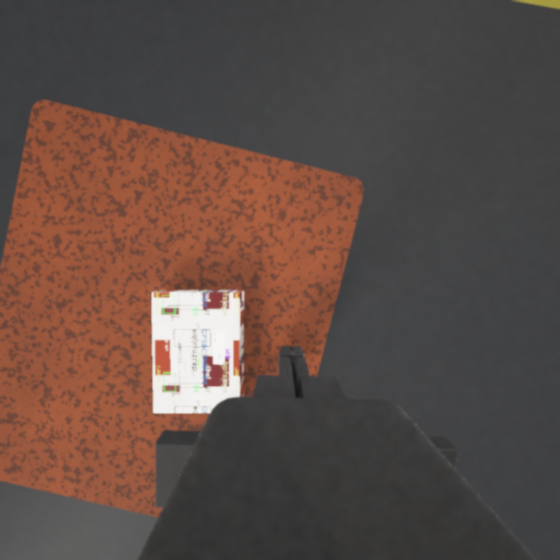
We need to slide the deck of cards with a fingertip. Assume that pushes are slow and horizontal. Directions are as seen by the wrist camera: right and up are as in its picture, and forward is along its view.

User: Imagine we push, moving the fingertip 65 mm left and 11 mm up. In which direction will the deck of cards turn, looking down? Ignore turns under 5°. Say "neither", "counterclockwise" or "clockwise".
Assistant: neither

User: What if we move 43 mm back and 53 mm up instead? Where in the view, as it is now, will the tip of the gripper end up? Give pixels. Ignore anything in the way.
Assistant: [294, 293]

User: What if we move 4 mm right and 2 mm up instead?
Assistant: [295, 357]

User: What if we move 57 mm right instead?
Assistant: [367, 360]

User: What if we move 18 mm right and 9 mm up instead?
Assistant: [315, 348]
